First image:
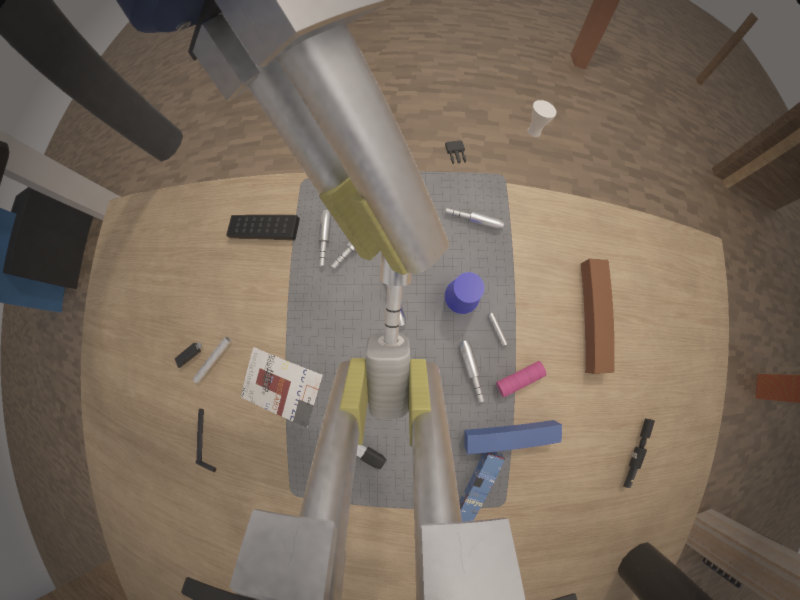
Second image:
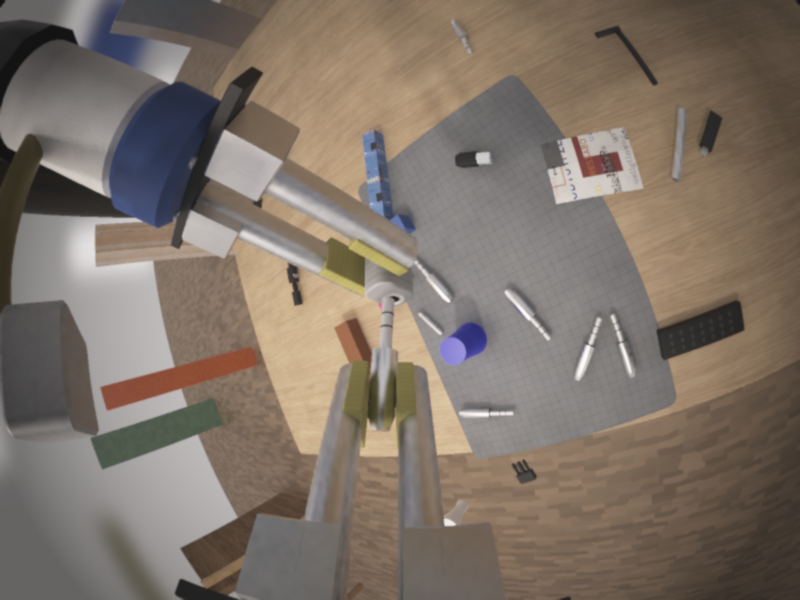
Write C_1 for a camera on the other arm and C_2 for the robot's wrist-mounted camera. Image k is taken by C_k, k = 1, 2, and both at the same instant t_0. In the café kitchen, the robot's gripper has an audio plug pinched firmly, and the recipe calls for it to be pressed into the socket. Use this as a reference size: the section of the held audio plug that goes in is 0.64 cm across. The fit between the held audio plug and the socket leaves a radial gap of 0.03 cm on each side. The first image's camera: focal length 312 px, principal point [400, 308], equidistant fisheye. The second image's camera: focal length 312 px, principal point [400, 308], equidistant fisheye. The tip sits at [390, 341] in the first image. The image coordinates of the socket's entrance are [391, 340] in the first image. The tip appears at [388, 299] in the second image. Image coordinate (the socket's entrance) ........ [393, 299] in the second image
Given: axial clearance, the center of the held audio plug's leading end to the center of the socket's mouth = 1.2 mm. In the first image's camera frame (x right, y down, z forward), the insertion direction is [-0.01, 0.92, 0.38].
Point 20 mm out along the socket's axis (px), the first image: [391, 300]
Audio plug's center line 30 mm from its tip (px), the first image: [395, 279]
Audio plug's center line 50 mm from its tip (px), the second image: [382, 391]
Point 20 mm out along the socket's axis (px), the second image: [395, 332]
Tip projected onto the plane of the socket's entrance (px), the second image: [388, 297]
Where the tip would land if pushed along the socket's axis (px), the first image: [390, 344]

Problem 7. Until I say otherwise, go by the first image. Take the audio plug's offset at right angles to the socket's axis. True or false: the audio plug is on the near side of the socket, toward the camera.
True

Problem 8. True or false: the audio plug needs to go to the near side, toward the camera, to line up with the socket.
False

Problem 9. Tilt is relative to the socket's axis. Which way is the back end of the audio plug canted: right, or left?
It's canted right.

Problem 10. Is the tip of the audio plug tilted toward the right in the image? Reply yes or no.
no

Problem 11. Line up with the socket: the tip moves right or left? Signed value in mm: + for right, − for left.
0
